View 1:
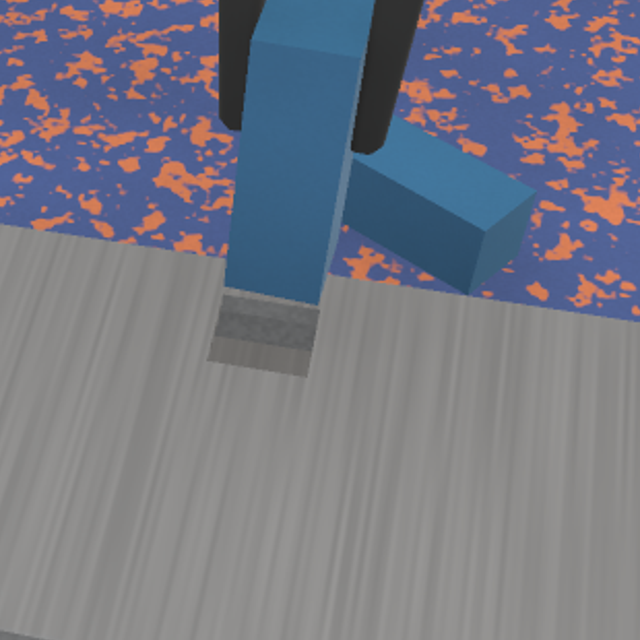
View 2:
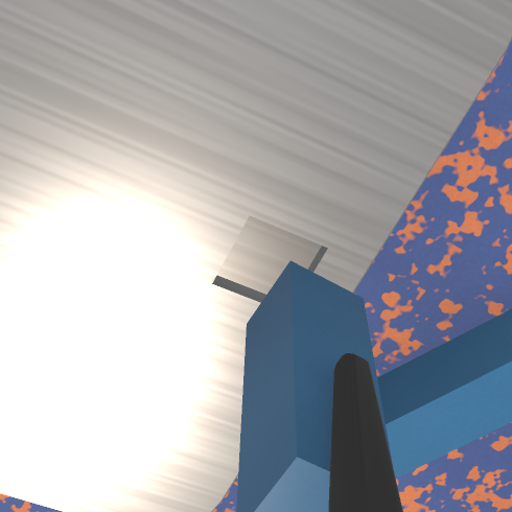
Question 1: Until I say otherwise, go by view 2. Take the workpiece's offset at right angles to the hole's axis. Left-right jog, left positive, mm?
5.2 mm
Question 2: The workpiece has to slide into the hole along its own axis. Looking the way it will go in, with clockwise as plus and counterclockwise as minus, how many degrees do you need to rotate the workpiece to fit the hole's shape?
-4°
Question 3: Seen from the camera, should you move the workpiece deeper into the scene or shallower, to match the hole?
Shallower
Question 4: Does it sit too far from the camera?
Yes.
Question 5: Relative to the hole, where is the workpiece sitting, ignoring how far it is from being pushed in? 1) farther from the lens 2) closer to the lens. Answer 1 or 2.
1
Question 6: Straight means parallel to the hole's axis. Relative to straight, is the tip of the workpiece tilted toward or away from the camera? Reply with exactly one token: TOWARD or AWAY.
AWAY
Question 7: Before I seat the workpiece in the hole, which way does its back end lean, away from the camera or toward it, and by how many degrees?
Toward the camera, by 2 degrees.
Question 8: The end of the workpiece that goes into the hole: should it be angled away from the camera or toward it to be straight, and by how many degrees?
Toward the camera, 2°
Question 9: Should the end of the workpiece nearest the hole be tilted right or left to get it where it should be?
left
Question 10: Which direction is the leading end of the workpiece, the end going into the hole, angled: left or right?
right
